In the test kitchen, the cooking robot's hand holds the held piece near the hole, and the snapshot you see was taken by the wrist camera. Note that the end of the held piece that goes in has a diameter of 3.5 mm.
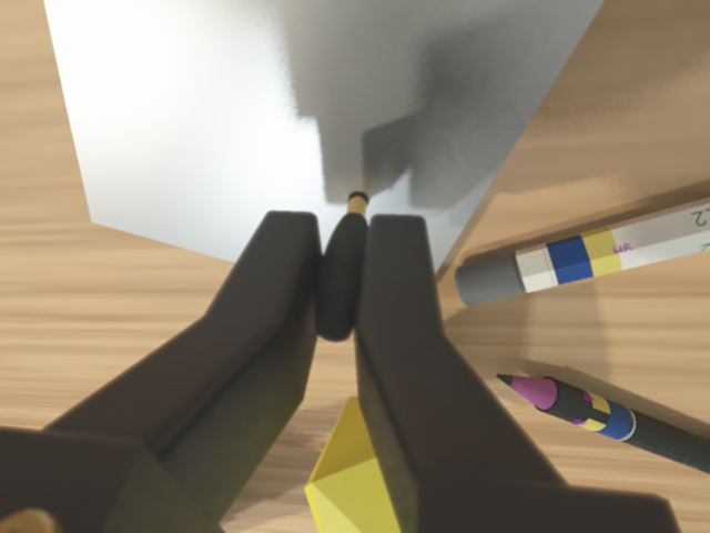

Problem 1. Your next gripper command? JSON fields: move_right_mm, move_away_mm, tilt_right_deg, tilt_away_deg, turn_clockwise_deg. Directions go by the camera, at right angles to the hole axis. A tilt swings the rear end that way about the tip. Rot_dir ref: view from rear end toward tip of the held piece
{"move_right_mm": 0.0, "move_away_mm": 0.0, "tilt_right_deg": 0, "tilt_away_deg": 0, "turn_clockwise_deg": 0}
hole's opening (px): (358, 200)
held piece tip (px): (358, 201)
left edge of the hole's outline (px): (348, 198)
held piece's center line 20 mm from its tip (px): (343, 275)
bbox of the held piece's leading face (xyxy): [352, 196, 363, 205]
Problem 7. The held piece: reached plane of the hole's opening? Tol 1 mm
yes
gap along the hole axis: 0.2 mm
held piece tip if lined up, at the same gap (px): (358, 201)
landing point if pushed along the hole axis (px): (358, 200)
